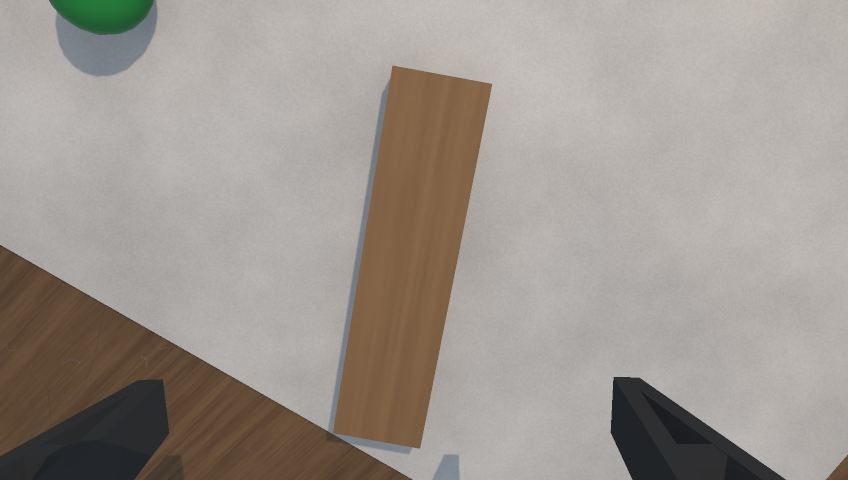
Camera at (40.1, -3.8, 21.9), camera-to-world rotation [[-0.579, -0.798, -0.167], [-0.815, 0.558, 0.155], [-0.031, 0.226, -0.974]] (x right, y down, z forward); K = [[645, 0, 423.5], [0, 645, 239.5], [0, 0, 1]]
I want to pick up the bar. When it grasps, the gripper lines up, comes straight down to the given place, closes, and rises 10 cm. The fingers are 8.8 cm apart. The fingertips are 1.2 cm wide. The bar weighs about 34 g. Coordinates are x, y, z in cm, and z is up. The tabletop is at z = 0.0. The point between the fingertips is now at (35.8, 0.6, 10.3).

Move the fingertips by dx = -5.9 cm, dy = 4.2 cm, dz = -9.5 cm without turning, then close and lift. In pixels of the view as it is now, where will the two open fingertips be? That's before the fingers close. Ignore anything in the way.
(291, 464) and (531, 464)

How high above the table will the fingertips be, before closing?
0.8 cm

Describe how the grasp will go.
The fingers miss it, and close on air.

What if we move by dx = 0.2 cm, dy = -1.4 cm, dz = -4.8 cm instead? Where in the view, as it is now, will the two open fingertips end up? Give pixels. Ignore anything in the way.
(275, 288) and (607, 285)

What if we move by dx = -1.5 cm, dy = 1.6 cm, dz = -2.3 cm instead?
(196, 444) and (562, 443)

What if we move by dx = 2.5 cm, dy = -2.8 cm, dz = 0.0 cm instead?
(189, 227) and (668, 221)

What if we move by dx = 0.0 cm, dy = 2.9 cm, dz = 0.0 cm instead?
(61, 479) and (489, 479)

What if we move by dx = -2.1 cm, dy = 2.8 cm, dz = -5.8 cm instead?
(220, 416) and (516, 415)

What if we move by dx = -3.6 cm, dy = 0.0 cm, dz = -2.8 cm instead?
(305, 460) and (659, 460)
